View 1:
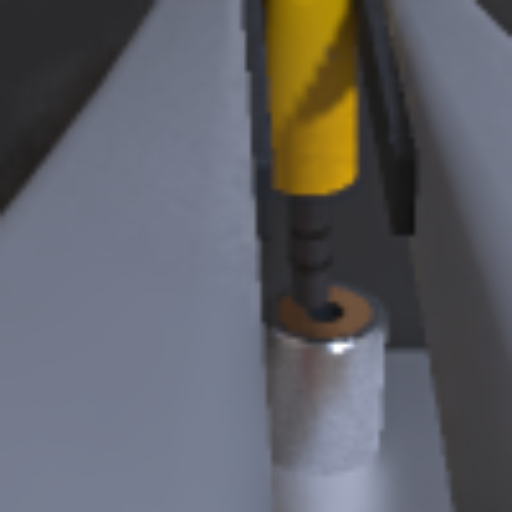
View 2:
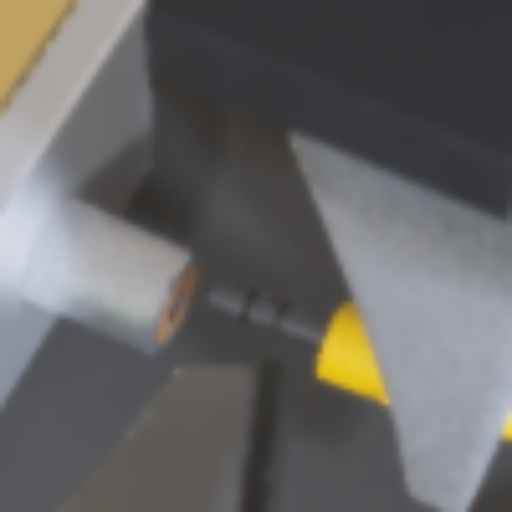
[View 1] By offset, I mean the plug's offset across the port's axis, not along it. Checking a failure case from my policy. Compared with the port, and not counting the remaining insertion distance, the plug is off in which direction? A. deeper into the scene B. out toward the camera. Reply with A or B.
B

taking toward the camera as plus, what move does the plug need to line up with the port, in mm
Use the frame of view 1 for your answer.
-2.9 mm

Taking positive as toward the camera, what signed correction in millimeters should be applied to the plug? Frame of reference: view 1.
-2.9 mm

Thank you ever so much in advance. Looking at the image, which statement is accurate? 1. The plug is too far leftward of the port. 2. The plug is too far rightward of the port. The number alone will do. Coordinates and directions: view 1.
1

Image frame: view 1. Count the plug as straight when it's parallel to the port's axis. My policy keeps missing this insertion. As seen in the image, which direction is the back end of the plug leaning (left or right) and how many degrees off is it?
Left, 2 degrees
